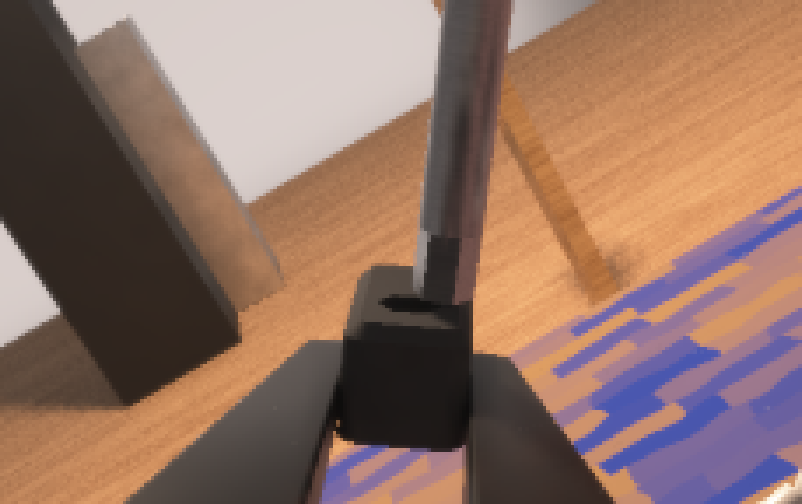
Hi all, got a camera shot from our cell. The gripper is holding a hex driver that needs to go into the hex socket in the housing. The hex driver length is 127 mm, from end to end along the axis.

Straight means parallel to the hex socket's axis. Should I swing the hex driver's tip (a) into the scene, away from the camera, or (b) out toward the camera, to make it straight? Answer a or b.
b

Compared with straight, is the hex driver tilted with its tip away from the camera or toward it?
It's tilted with its tip away from the camera.

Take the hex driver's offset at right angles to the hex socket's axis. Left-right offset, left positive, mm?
-4 mm

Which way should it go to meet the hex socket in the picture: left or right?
Left

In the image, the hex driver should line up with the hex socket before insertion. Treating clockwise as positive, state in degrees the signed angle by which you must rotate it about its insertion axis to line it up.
-10°

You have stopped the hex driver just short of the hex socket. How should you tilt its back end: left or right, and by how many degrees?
Left, 2°

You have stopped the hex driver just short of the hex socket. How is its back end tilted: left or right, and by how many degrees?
Right, 2°
